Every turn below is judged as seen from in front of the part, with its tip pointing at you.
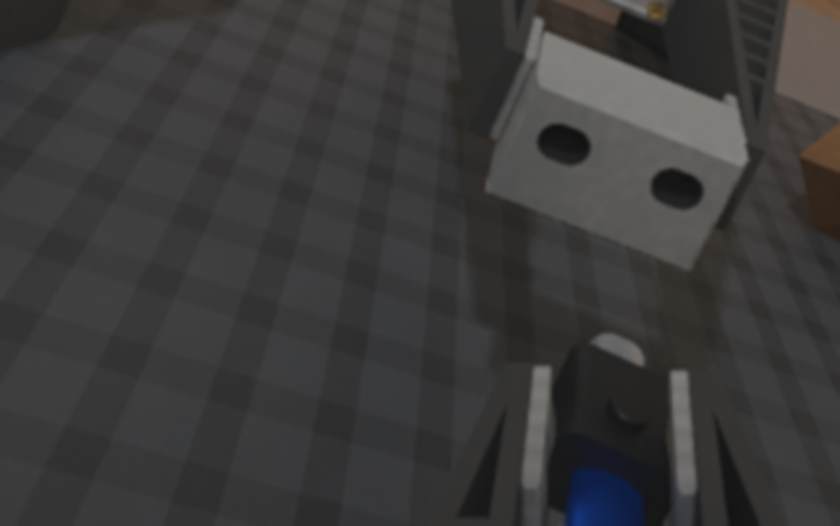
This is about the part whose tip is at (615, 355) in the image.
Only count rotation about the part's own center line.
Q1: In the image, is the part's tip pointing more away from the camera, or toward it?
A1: away
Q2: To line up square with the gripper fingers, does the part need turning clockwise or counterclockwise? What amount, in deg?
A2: clockwise, 23°
